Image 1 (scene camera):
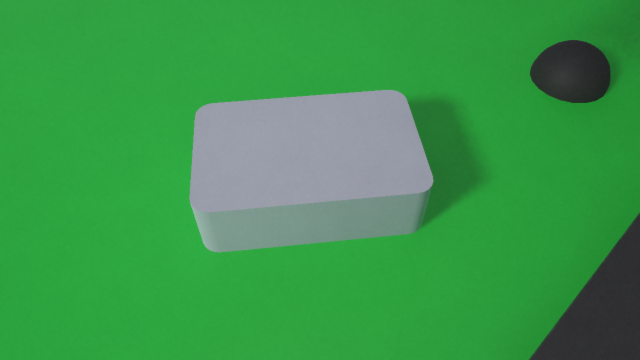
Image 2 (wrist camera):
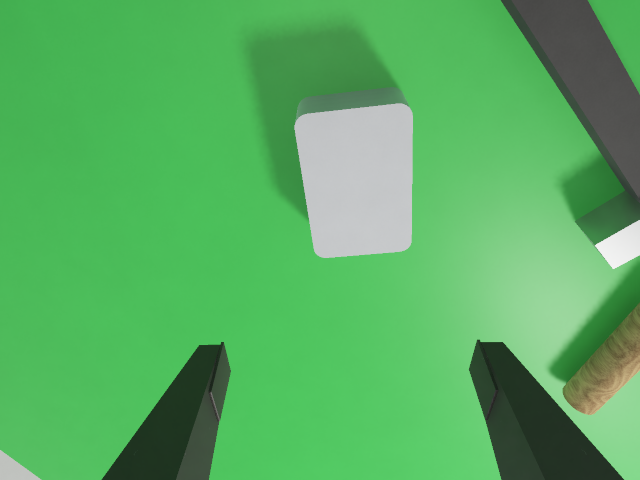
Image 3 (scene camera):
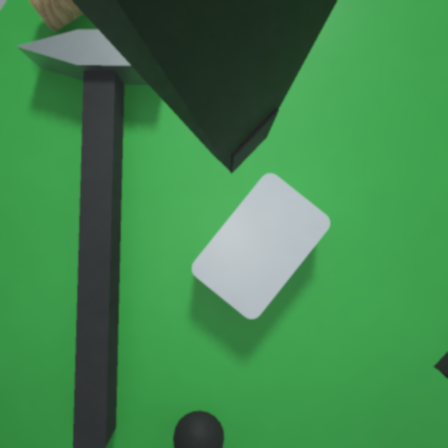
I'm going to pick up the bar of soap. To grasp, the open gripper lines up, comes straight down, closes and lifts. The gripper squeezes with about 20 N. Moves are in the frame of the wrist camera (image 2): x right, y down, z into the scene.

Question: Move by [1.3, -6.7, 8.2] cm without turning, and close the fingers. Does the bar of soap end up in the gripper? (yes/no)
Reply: yes

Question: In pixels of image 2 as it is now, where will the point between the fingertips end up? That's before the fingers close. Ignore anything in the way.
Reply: [363, 185]

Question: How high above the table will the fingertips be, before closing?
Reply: 0.8 cm

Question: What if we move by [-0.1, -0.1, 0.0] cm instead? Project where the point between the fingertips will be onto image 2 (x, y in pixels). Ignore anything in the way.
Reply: [344, 353]

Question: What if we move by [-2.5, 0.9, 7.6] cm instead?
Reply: [289, 333]
